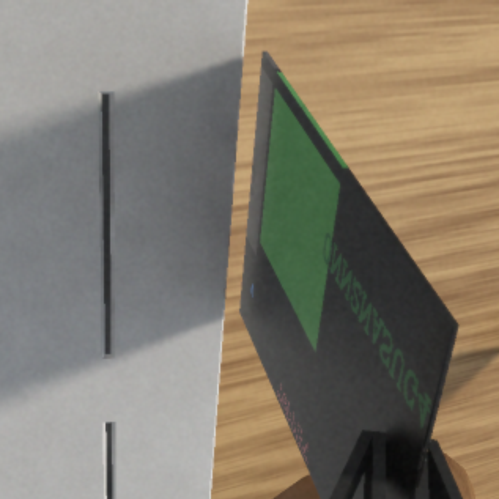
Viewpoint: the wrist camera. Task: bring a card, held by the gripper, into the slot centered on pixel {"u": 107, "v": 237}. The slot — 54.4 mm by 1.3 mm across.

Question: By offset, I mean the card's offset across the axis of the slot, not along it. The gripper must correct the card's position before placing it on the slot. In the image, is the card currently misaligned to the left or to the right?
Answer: To the right
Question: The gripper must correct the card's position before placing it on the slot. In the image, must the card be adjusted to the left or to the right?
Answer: To the left
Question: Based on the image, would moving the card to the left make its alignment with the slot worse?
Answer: No
